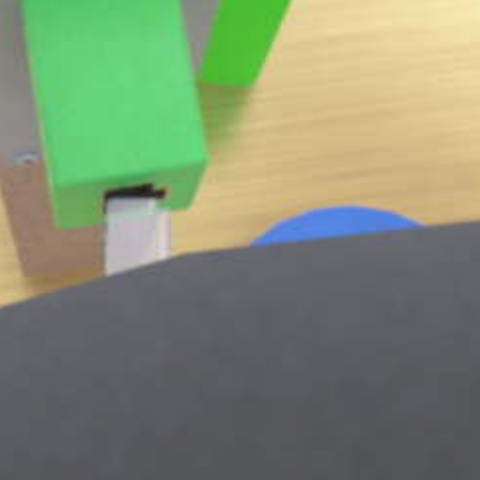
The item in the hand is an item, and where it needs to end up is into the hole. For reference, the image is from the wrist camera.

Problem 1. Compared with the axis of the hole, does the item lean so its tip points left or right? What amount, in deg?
right, 8 degrees
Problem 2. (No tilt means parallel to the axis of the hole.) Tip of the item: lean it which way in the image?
Left
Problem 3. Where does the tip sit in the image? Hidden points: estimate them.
[129, 213]
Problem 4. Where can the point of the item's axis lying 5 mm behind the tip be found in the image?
[130, 247]
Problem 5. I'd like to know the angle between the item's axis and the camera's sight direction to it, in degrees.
69 degrees
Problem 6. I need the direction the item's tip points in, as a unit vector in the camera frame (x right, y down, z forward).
[-0.01, -0.99, 0.17]
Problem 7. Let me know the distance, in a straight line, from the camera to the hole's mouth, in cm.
13.7 cm
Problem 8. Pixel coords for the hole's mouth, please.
[127, 199]
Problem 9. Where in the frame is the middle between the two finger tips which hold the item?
[131, 396]
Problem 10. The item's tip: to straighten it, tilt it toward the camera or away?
Toward, by 5°.
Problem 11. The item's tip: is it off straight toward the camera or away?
Away, by 5°.
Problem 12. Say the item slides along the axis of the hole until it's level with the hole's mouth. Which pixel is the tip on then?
[127, 199]
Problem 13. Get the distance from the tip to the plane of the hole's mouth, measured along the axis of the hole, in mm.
2.1 mm
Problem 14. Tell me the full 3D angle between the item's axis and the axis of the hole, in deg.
10 degrees
